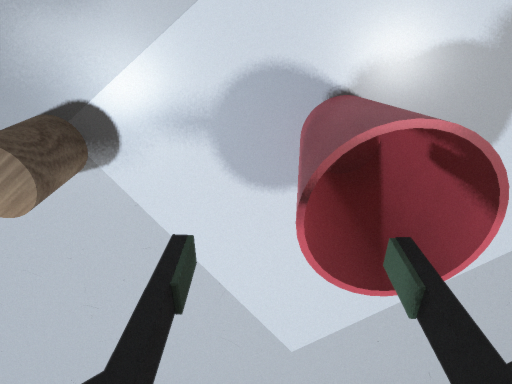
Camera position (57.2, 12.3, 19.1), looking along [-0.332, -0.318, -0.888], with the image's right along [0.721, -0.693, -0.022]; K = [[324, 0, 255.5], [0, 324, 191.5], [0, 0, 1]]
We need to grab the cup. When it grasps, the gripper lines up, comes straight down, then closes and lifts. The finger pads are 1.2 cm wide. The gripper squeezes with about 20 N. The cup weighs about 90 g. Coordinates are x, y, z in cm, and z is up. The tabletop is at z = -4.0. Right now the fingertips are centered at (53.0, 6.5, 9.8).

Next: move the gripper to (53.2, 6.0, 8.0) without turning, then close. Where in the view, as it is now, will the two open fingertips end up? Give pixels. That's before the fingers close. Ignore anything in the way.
(218, 225) and (382, 227)

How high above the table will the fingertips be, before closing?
12.0 cm

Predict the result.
The fingers miss it, and close on air.

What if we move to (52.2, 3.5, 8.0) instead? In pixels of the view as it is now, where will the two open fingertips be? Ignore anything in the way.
(243, 272) and (395, 274)

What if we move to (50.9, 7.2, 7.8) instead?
(161, 237) and (319, 239)

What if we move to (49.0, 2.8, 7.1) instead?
(208, 301) and (341, 303)

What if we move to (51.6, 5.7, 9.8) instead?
(188, 282) and (366, 284)

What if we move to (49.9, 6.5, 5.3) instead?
(172, 227) and (303, 229)

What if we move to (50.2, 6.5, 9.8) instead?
(148, 288) and (323, 291)

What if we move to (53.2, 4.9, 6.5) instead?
(239, 222) and (386, 224)

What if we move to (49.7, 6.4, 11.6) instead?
(127, 334) and (323, 337)
